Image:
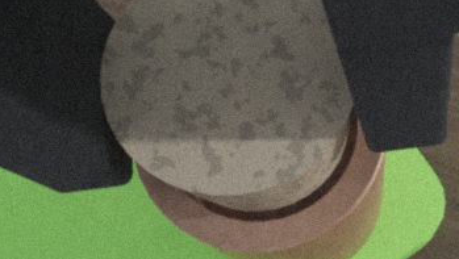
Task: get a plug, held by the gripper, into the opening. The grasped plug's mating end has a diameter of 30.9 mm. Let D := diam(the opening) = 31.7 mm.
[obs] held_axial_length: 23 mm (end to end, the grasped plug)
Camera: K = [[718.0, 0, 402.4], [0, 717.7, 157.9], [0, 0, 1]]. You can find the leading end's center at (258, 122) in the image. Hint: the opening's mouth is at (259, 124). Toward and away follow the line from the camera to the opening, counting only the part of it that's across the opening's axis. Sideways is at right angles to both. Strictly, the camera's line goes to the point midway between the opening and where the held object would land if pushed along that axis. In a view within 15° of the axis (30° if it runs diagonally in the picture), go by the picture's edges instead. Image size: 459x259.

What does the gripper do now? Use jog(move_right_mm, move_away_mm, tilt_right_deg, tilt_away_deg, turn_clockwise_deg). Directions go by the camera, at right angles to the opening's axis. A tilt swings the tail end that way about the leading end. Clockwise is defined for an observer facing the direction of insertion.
jog(0.1, 0.1, 0, 0, 0)
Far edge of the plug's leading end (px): (218, 48)
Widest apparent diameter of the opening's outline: 198 px
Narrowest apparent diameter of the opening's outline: 185 px
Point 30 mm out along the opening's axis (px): (221, 52)
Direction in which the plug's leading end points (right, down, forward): [-0.04, 0.24, 0.97]
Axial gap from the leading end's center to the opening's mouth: 1.8 mm
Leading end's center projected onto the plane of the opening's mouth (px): (260, 125)
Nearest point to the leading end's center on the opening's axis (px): (258, 121)
